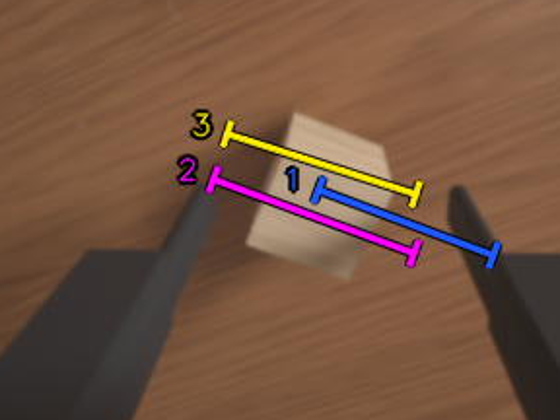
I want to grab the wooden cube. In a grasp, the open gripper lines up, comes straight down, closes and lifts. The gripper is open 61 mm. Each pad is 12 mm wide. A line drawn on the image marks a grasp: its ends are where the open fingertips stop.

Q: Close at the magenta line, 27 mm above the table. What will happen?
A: It's held firmly, and lifts cleanly.
